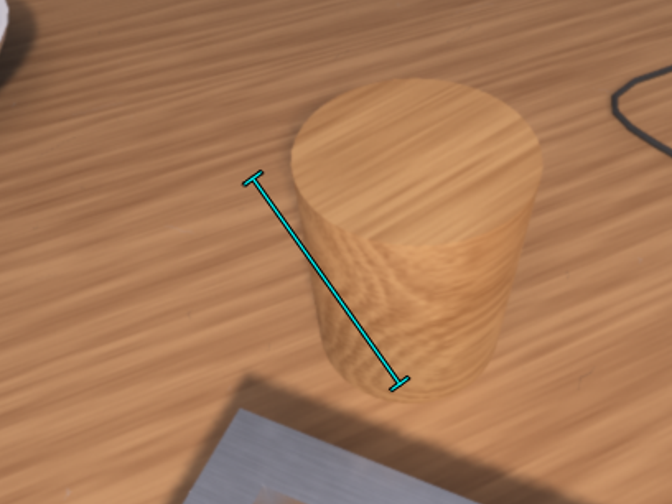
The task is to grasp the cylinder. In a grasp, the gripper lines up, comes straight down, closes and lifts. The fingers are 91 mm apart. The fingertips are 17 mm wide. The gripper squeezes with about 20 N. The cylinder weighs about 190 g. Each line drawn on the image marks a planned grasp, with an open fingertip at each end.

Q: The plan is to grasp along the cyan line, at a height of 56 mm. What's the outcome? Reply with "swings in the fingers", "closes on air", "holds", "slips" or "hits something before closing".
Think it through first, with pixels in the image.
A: Open fingertips: (252, 178) and (399, 383)
Way in: clear.
The fingers overlap it by 28 mm from their tips.
They meet a corner or a slope.
That's too steep for friction to hold.
Answer: slips
